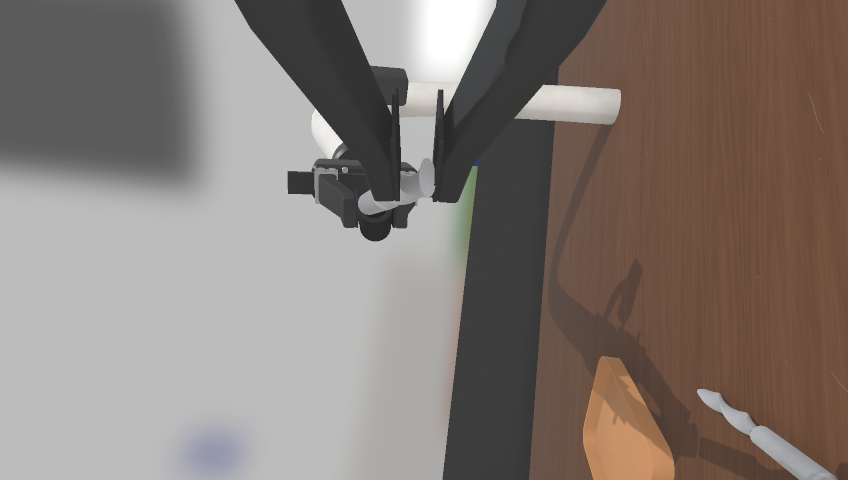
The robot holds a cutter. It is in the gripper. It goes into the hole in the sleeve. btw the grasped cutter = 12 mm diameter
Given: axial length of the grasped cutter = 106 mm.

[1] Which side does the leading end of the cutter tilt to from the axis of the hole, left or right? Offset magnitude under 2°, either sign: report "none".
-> left
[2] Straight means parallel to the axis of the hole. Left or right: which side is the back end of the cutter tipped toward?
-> Right
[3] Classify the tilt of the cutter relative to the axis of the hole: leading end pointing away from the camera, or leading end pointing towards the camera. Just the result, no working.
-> away
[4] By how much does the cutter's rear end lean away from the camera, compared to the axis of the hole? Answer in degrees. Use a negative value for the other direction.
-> -18
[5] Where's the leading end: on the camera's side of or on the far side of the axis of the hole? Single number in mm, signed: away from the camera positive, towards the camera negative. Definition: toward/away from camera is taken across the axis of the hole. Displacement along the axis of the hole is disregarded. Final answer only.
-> -0.9
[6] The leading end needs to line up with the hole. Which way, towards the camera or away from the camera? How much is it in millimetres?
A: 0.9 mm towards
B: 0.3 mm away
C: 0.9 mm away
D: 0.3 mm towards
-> C
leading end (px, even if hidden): [368, 203]
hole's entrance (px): [374, 206]
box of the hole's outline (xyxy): [362, 194, 387, 217]
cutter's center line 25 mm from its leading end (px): [377, 200]
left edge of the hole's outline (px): [362, 206]
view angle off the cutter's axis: 11°
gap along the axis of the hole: 6.3 mm
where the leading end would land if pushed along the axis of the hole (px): [369, 208]
